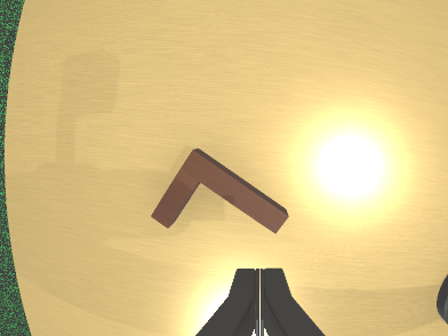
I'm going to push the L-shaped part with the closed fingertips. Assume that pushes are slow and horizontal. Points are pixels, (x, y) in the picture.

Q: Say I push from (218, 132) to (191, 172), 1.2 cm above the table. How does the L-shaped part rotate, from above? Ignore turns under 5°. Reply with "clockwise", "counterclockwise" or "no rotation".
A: counterclockwise
